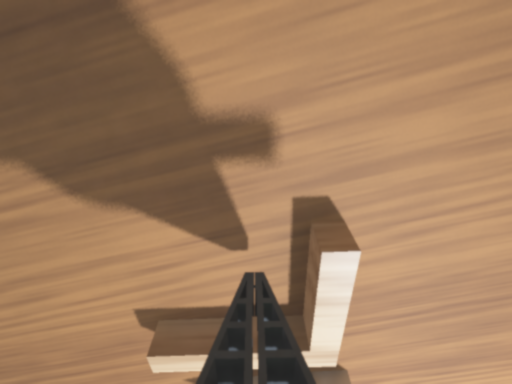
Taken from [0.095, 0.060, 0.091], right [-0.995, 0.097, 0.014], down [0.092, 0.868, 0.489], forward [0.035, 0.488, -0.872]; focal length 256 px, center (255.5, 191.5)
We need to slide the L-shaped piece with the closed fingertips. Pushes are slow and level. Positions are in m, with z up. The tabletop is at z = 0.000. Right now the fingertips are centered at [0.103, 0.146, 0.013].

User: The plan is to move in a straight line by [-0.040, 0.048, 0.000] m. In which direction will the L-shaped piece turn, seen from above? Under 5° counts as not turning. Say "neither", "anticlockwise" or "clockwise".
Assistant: clockwise

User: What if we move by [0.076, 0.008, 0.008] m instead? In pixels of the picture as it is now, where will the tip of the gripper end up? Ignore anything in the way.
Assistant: [77, 321]

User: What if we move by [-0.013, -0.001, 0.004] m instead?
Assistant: [284, 282]

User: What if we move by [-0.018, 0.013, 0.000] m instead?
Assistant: [297, 295]

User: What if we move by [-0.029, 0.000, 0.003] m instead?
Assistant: [324, 278]
